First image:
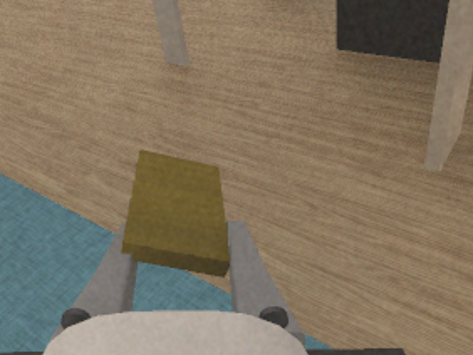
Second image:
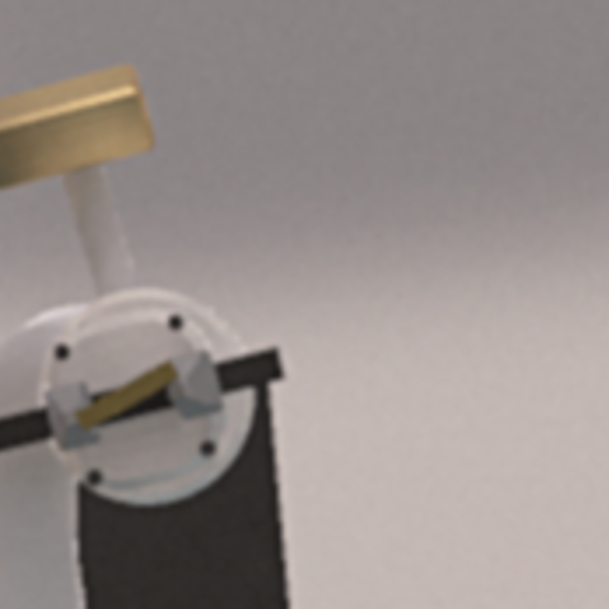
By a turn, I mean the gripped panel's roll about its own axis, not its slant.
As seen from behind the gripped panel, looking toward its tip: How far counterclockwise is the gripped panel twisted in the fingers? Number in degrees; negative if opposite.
-15
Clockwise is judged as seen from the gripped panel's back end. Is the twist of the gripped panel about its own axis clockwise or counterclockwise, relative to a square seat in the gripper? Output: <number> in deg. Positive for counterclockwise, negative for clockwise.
-15
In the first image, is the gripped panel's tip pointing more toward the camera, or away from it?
Away
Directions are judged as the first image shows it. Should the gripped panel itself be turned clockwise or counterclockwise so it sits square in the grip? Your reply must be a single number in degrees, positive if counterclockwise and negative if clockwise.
15
